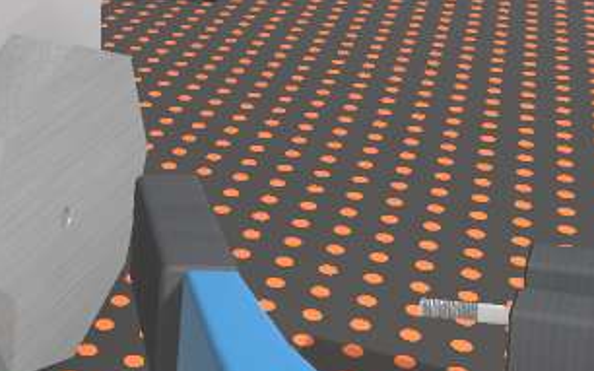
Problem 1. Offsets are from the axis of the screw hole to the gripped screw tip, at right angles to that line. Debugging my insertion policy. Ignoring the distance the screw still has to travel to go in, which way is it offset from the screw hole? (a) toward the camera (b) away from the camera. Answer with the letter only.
b
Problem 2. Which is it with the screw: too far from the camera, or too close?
Too far from the camera, 3.4 mm.
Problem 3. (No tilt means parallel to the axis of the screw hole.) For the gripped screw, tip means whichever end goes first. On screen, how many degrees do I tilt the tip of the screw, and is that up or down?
9°, up
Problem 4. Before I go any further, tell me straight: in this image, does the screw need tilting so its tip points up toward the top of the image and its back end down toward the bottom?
Yes
